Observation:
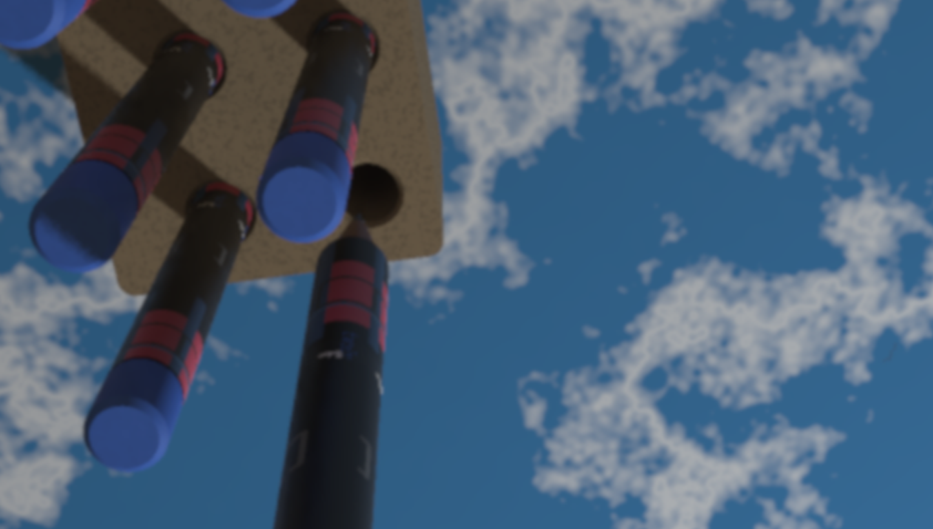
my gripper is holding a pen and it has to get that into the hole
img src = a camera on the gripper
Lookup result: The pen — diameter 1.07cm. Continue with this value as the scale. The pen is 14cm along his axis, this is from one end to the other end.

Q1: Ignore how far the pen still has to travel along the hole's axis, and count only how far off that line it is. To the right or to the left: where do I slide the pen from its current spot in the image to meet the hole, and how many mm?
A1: To the right, 1.1 mm

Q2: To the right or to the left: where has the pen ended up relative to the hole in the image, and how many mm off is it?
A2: To the left, 1.1 mm

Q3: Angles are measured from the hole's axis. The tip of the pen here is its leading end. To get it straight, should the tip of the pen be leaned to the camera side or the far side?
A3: Lean it 6° to the far side.

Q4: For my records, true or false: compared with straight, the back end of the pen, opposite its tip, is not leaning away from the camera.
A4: False

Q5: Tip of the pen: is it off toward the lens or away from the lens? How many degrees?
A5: Toward the lens, 6°

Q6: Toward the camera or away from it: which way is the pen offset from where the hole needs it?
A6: Toward

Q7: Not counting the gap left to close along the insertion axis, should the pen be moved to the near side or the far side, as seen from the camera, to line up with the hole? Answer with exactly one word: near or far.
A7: far

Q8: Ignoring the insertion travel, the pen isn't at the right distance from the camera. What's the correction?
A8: Move it farther from the camera.
